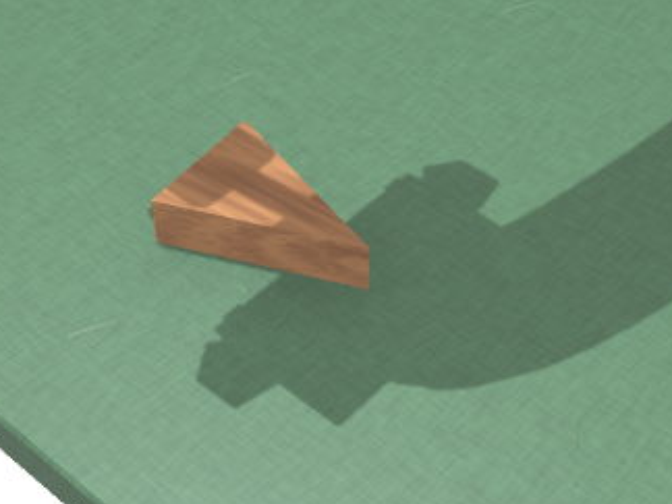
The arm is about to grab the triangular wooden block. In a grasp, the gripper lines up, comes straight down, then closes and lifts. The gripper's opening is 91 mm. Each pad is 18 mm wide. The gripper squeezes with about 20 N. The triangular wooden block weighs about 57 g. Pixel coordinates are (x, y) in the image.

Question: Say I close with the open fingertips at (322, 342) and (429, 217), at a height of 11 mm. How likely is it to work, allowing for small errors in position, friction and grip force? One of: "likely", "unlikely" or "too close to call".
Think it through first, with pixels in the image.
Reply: Way in: clear.
The fingers overlap it by 17 mm from their tips.
Width at the pads: 2 mm
Once gripped, the pads press on it about 20° from head-on.
Weight: about 57 g
Center of mass: (255, 208), 64 mm horizontally from the middle of where it's gripped
The pads can hold that.
Answer: likely
